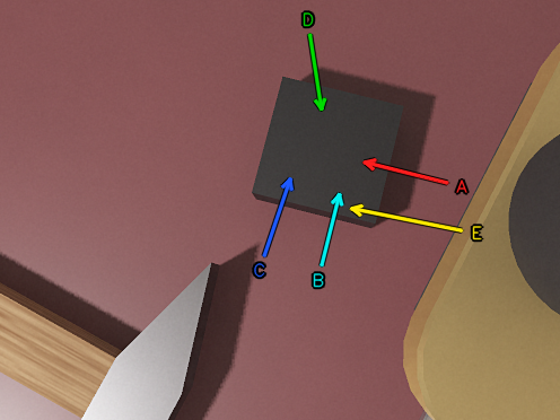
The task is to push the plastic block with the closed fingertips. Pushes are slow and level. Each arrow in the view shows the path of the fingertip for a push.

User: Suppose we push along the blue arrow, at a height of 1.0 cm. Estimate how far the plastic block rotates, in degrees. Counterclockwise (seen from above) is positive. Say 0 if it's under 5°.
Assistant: -18
